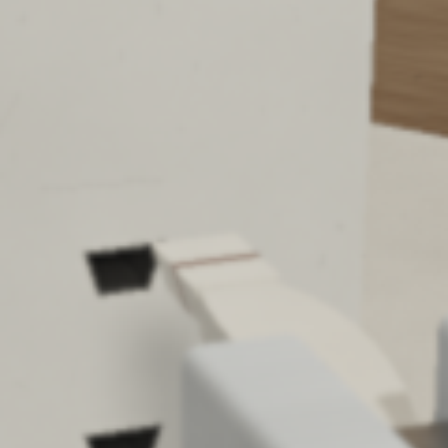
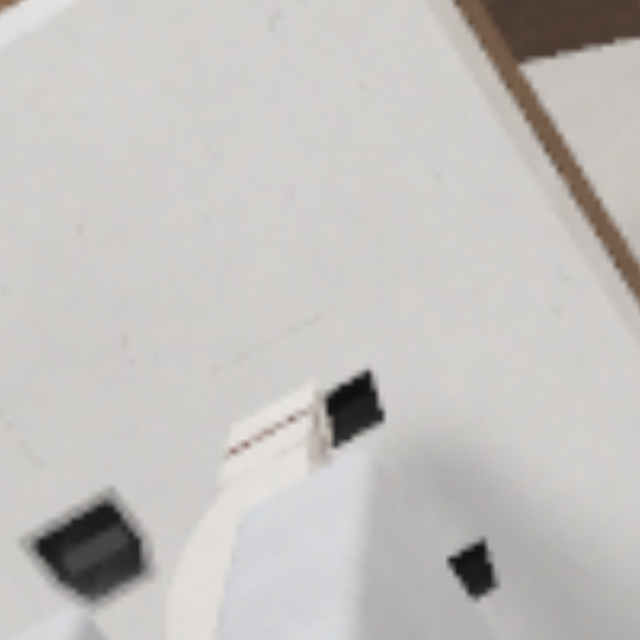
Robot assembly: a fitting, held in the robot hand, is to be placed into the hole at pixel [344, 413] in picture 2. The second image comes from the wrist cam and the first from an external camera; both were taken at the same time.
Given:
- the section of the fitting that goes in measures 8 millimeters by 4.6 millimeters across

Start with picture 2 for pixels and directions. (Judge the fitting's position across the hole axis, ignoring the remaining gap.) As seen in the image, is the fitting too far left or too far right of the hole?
Too far left
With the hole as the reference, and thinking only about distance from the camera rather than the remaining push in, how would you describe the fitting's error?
Closer to the camera than the target
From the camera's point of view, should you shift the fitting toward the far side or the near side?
The far side
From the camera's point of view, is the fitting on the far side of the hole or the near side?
The near side
